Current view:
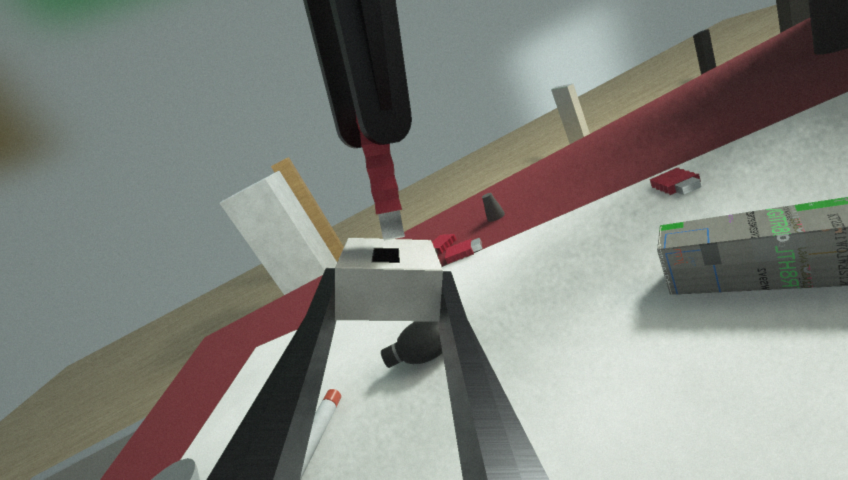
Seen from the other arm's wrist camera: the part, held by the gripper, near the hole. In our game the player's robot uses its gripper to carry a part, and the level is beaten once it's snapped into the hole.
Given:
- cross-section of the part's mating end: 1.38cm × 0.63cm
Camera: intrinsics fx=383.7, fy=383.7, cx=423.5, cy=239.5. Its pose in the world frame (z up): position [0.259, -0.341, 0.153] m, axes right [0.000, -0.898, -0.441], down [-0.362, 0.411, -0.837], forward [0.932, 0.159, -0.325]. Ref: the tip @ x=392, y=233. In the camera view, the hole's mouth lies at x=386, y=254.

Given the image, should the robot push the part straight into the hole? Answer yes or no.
No. Swing the part's back end 13° right, pivoting on its tip. Roll it 3° clockwise, as seen from its back end. Shift the part 1.9 mm left. Then slide it straight in.

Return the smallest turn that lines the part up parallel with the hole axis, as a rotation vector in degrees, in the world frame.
[13, 2, -1]

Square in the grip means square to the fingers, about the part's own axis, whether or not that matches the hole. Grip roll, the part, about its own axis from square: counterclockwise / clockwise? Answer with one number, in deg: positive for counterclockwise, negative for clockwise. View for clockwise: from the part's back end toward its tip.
-16

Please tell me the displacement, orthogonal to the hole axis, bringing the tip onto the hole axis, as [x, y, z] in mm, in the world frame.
[-0.1, 1.6, 0.9]

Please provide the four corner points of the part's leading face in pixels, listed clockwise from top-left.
x=382, y=230, x=400, y=227, x=404, y=236, x=384, y=240

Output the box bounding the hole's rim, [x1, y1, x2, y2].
[372, 247, 399, 262]

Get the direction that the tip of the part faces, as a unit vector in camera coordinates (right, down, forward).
[0.17, 0.95, 0.27]

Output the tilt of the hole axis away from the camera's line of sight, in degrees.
73°

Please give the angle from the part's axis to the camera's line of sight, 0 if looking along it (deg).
76°

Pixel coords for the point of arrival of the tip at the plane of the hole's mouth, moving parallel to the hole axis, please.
x=392, y=254

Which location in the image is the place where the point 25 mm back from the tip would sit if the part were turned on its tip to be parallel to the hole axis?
x=395, y=150
